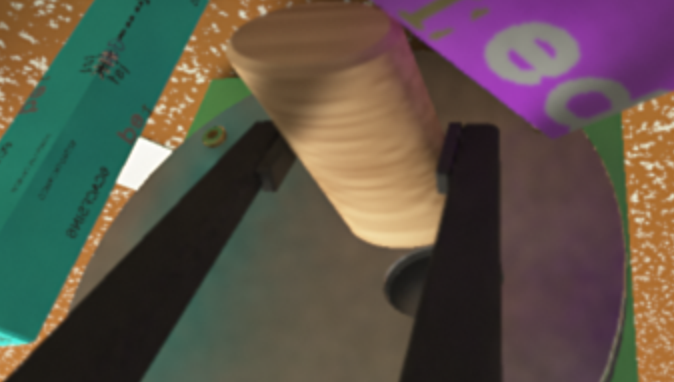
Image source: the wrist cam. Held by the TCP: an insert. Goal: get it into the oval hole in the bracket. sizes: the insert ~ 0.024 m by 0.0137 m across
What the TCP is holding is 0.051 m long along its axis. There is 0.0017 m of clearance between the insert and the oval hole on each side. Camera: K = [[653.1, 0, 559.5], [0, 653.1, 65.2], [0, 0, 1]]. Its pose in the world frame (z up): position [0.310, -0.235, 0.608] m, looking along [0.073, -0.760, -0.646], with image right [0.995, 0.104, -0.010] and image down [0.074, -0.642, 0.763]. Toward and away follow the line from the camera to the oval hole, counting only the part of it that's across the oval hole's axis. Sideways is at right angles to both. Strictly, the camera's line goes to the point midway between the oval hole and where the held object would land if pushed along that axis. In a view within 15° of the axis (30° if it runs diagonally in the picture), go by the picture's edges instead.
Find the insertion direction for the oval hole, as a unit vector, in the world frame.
[0.19, -0.98, 0.00]
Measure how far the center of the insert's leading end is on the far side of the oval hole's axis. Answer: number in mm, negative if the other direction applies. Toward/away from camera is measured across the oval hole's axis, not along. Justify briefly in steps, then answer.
Tip at (412,216), oval hole at (442,280)
Gap along the axis ≈ 32.6 mm
Pushed straight in, it lands at (449,282)
Its miss has a component of 5.6 px towards the camera
Scale that way ≈ 3.97 px/mm
Offset = 5.6 / 3.97 = 1.4 mm
So: -1.4
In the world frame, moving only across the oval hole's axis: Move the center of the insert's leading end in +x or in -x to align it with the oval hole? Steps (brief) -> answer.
Move right ≈ -1.0 mm, along [0.81, 0.16, -0.56]
Move away from the camera ≈ 1.4 mm, along [-0.55, -0.11, -0.83]
x: -1.0 × 0.81 + 1.4 × -0.55 = -1.6 mm
So: -x
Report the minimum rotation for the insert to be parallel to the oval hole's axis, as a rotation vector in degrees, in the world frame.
[0, 0, 0]
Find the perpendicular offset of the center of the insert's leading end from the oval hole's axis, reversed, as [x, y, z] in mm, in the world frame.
[-1.6, -0.3, -0.6]
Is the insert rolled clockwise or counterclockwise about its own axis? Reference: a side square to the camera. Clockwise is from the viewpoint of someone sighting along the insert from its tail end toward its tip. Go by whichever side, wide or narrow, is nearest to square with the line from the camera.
clockwise
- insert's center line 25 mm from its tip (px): (371,143)
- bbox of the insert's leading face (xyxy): [357, 190, 467, 243]
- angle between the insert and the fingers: 69 degrees
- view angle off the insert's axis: 33 degrees
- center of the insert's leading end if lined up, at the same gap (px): (404,213)
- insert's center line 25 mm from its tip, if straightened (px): (371,143)
